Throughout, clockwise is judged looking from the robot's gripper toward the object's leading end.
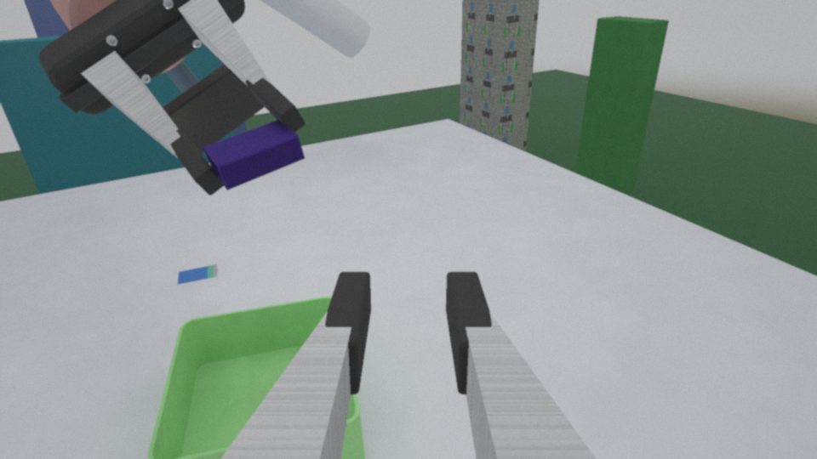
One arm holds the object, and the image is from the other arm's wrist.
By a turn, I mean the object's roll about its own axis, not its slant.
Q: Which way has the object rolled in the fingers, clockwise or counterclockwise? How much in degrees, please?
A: counterclockwise, 17°
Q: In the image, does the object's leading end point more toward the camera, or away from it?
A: toward
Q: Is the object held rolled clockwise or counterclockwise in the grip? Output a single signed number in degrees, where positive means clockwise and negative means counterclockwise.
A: -17
